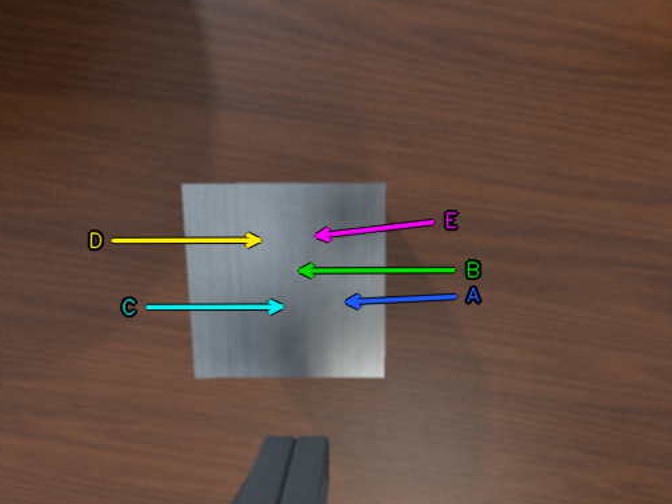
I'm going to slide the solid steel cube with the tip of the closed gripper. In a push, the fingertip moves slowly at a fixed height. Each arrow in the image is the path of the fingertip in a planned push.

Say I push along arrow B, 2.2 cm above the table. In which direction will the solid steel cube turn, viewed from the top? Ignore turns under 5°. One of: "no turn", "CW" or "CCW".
no turn
